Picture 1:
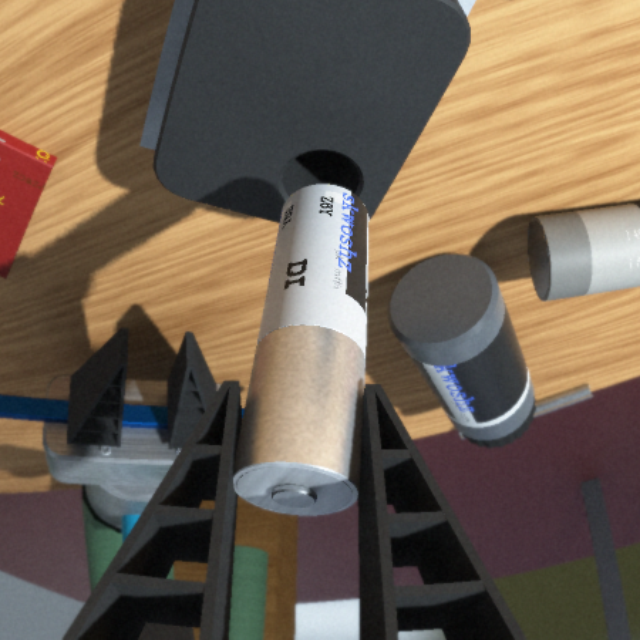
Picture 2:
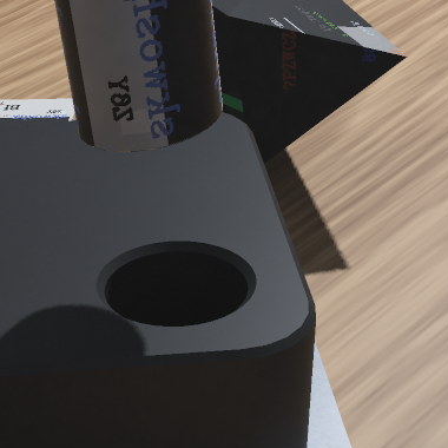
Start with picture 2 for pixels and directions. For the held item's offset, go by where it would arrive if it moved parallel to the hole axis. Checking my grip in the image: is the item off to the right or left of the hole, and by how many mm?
Left, 3 mm
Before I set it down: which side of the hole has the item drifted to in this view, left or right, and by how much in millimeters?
Left, 3 millimeters
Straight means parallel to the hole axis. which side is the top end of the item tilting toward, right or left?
left
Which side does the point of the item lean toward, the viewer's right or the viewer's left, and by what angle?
The viewer's right, 6°
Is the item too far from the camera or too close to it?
Too far from the camera, by 8 mm.
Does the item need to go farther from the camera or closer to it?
Closer to the camera, by 8 mm.
